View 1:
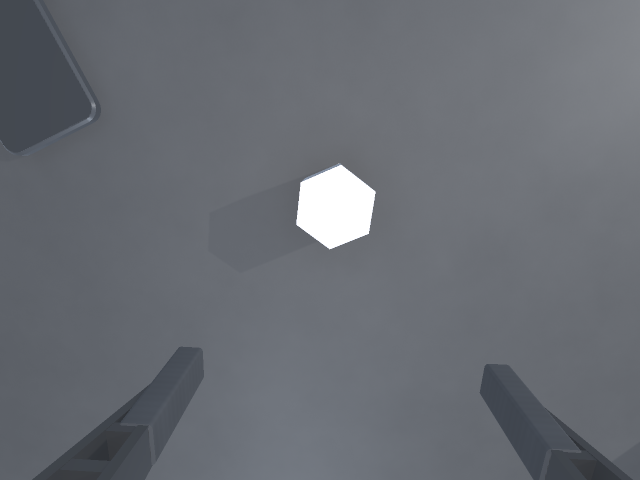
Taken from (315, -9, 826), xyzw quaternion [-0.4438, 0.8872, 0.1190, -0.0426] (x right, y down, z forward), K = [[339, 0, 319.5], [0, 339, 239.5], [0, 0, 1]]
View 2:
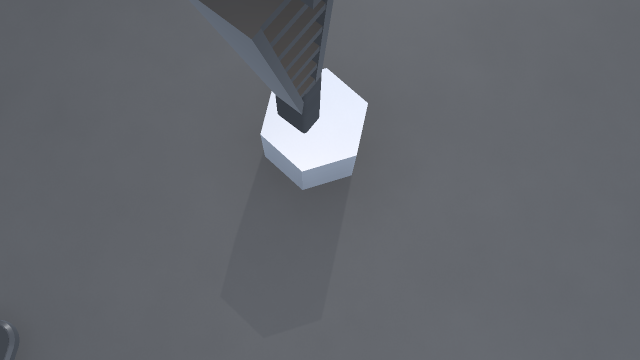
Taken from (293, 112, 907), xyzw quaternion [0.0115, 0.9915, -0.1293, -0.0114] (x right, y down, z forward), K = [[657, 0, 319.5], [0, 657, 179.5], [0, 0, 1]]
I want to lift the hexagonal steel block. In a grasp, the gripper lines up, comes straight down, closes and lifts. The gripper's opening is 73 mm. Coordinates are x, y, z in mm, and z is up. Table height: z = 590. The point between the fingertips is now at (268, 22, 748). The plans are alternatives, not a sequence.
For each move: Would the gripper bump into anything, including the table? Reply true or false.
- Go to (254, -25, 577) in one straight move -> true
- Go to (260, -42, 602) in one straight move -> true
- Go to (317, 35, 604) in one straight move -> true
